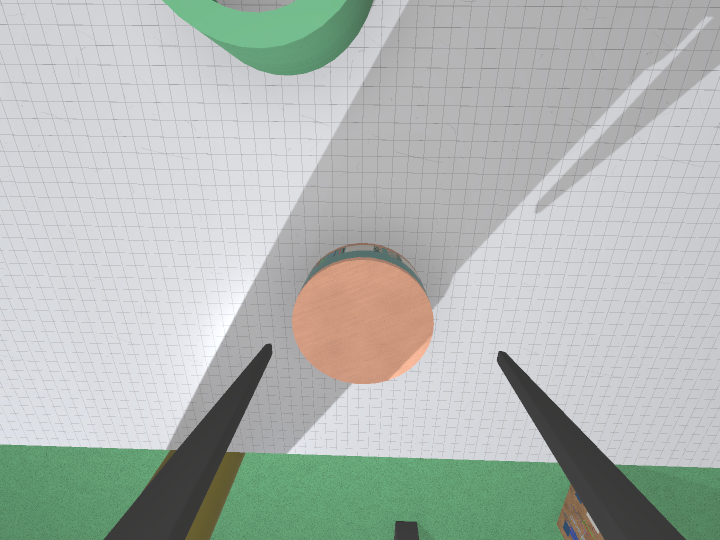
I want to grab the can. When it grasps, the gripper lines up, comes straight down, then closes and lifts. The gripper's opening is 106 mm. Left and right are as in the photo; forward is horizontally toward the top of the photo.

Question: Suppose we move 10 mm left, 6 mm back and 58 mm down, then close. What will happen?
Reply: It's held firmly, and lifts cleanly.
